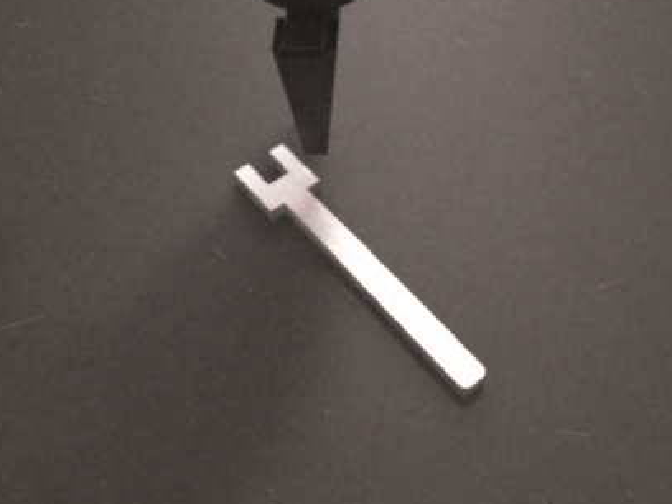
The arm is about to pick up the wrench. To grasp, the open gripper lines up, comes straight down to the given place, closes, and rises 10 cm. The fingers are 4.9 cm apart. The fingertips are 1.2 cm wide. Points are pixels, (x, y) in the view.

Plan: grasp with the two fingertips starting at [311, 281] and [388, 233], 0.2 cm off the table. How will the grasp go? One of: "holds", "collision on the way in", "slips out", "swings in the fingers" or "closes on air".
holds
